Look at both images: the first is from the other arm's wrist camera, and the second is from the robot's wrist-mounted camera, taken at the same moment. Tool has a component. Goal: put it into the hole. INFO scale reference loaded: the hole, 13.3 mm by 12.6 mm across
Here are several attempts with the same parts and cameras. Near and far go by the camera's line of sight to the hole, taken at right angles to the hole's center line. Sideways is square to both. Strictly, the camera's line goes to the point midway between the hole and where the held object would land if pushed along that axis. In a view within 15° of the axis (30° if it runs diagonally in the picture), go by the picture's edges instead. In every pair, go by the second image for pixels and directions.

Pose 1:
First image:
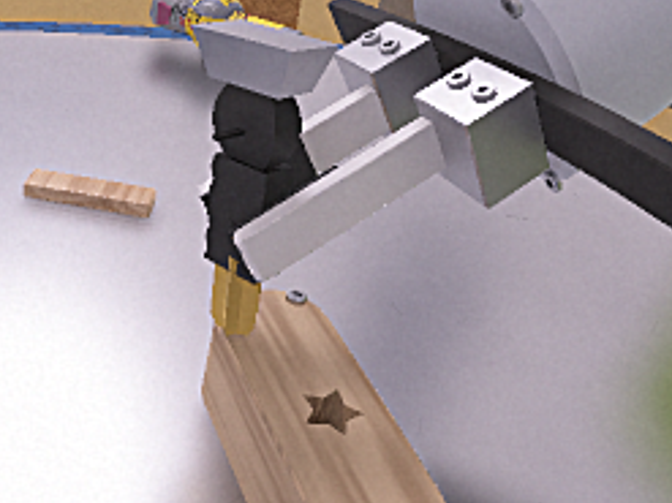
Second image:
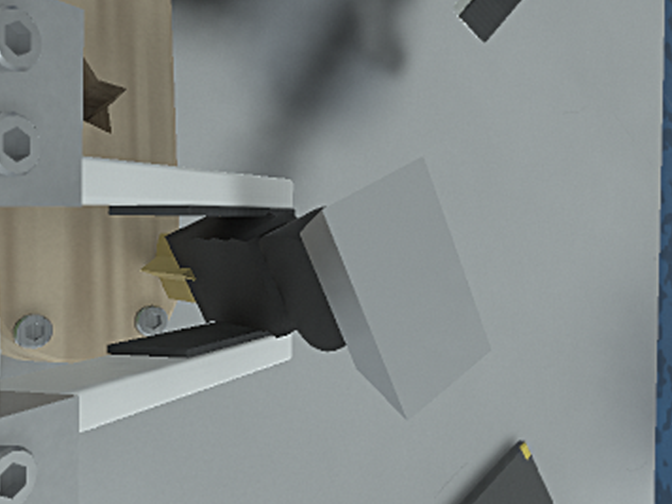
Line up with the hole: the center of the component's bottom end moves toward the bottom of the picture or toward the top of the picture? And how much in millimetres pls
Up, 29 mm

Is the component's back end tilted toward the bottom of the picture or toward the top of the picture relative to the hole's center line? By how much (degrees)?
Down, 6°

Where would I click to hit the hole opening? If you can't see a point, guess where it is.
(82, 96)

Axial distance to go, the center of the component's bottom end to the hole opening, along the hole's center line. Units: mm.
1 mm

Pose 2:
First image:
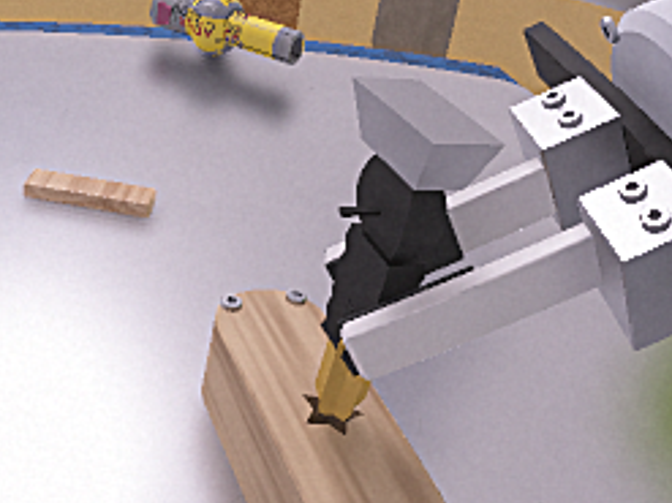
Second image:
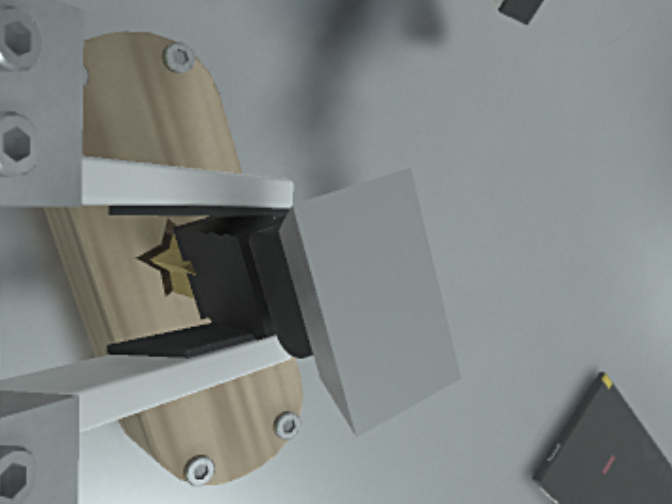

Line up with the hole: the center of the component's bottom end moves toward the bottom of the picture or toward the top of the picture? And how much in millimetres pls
0 mm

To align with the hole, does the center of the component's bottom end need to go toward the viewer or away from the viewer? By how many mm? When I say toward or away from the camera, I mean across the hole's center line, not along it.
0 mm

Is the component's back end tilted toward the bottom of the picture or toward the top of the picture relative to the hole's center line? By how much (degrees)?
0°

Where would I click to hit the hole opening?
(180, 257)

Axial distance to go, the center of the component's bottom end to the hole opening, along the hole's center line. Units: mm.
1 mm

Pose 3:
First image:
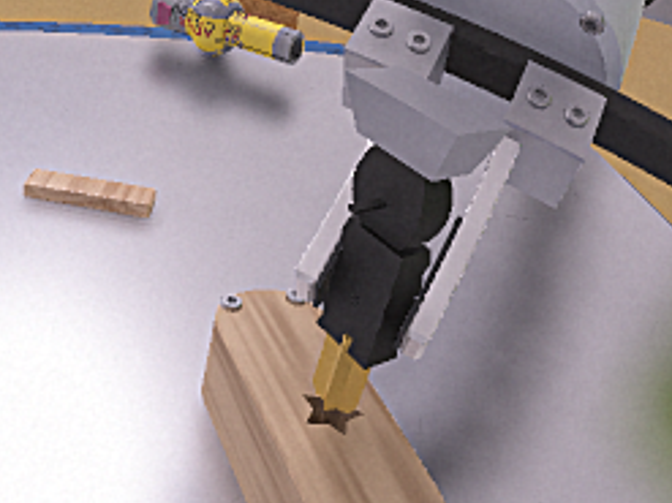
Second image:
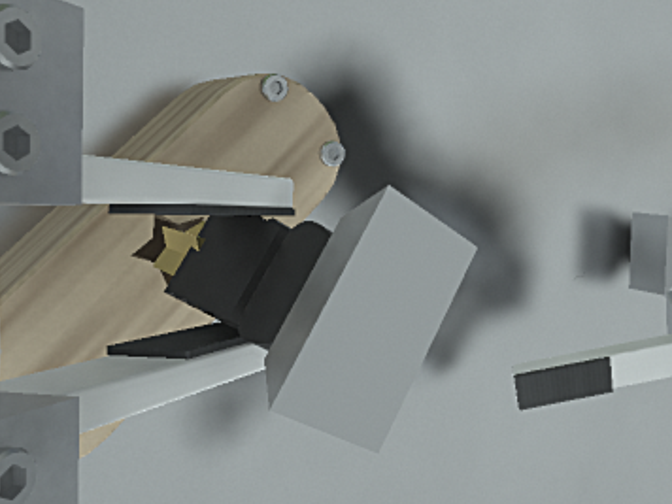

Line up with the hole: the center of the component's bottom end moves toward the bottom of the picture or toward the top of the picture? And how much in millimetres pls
0 mm

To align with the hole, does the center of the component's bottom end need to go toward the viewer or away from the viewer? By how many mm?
0 mm

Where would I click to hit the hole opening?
(174, 246)

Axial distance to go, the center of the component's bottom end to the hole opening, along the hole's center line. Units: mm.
3 mm

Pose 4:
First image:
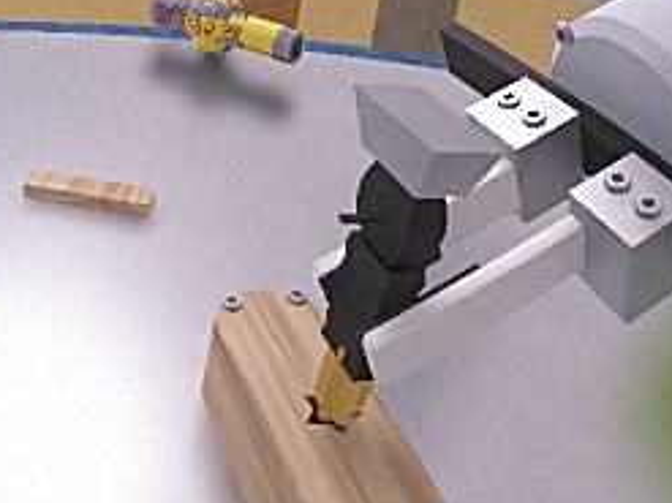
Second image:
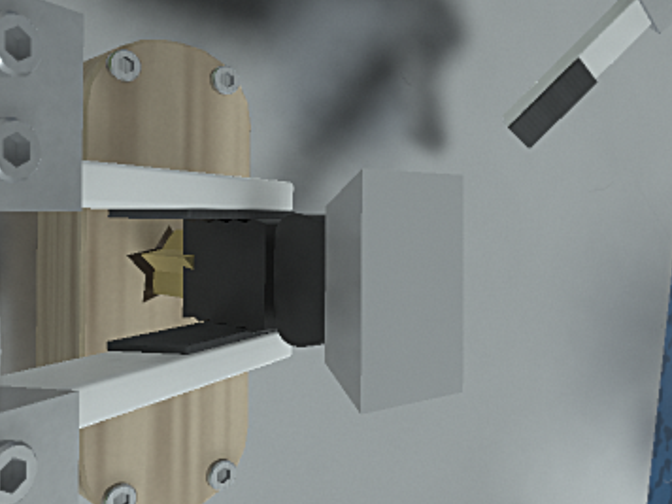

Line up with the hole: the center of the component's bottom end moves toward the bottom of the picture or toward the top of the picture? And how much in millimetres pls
Down, 1 mm

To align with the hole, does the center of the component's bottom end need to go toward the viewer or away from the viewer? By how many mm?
0 mm

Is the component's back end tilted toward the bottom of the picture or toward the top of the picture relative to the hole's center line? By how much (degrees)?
0°

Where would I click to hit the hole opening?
(168, 267)

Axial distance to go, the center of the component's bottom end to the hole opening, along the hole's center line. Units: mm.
0 mm
